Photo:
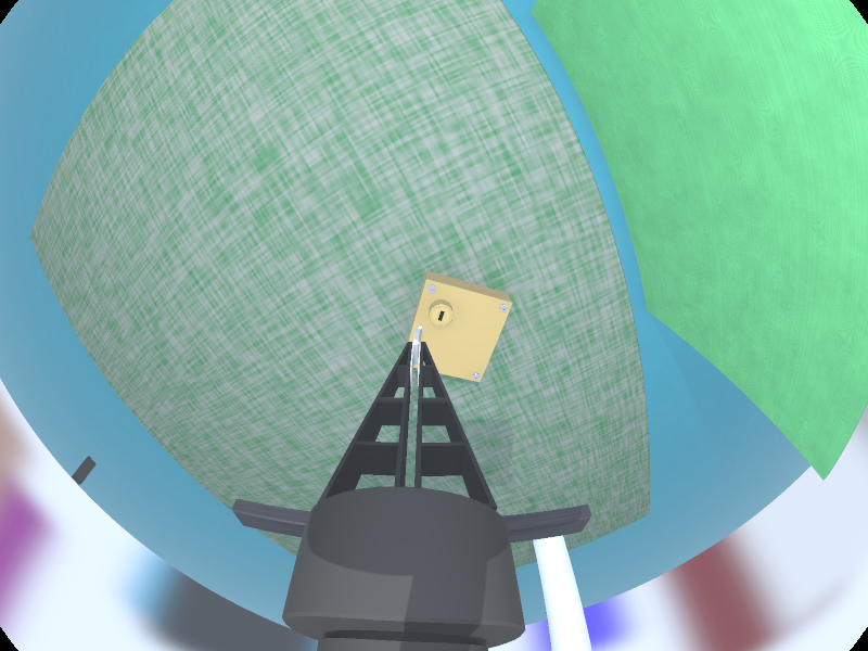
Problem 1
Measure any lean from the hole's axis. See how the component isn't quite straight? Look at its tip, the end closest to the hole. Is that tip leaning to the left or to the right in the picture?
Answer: Right
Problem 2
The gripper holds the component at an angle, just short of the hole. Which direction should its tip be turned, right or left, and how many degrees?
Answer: Left, 3.3 degrees
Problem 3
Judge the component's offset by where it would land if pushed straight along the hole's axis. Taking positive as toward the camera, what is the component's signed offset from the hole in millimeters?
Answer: -6 mm
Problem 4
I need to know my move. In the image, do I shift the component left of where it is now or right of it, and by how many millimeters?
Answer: Right of it, 15 mm
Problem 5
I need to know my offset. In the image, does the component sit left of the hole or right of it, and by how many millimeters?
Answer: Left of it, 15 mm
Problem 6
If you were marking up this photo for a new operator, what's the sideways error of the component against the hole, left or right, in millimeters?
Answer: Left, 15 mm
